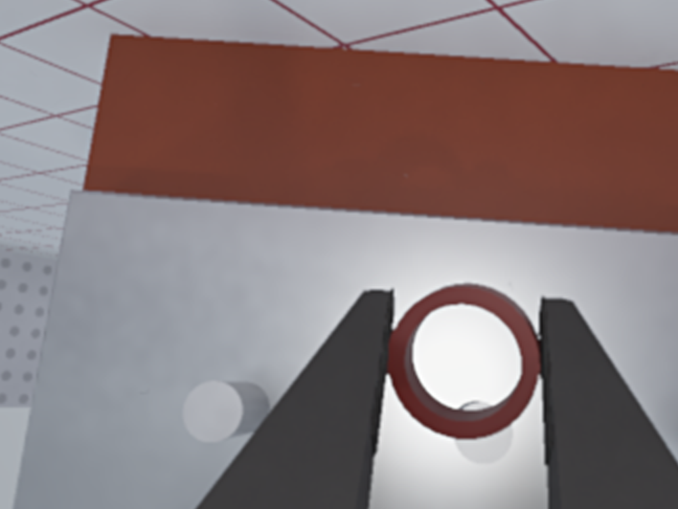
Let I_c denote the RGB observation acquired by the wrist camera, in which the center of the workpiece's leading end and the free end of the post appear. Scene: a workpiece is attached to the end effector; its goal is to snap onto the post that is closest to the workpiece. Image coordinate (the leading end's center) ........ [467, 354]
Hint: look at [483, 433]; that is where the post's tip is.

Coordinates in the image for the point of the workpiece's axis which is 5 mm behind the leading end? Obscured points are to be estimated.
[464, 360]

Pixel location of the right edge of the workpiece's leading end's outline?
[541, 357]

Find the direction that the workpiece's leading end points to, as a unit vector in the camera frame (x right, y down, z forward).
[0.19, -0.01, 0.98]

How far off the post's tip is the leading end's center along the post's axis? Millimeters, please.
Unclear when looking along the axis: about 0 to 12 mm. A look from the side would help.

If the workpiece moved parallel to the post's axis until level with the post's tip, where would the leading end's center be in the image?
[466, 356]

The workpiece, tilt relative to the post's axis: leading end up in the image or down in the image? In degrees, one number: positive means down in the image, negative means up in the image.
-12.8

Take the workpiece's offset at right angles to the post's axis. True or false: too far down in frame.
False

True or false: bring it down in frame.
True

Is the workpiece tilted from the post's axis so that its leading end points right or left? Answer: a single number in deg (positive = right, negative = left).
10.3

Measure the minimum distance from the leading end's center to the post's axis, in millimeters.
14.0
